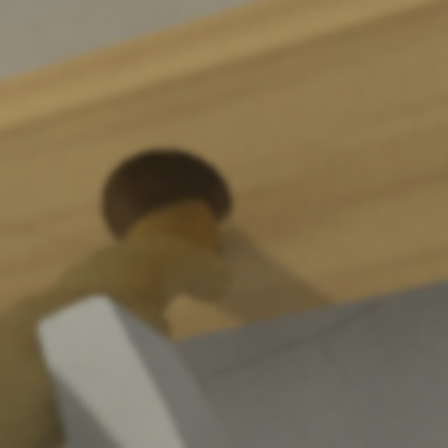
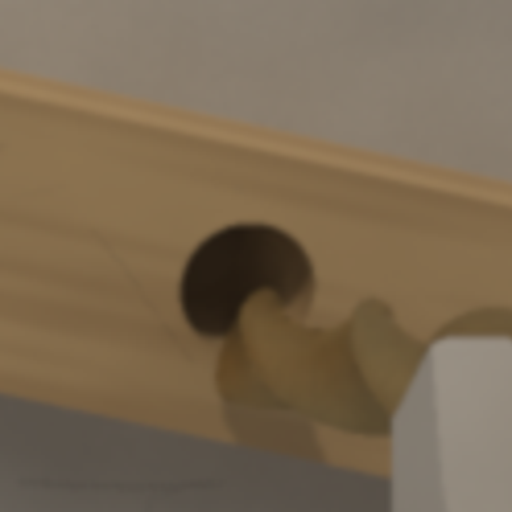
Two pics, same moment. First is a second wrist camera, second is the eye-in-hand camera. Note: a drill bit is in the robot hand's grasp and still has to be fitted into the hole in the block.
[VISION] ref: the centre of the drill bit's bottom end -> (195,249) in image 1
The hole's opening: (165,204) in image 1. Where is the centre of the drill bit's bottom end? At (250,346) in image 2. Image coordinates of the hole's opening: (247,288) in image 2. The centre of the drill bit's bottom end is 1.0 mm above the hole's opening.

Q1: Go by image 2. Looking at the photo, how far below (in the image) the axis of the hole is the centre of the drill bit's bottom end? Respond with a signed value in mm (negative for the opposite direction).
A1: 5

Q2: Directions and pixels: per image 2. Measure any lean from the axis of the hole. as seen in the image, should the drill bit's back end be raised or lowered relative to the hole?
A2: it should be lowered.

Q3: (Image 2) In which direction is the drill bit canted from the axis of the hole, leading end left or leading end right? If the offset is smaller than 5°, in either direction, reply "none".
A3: none
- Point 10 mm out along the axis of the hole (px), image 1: (150,242)
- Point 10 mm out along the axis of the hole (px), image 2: (283,317)
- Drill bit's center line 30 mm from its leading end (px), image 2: (387,369)
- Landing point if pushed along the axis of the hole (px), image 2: (247,343)
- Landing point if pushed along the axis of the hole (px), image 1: (196,245)
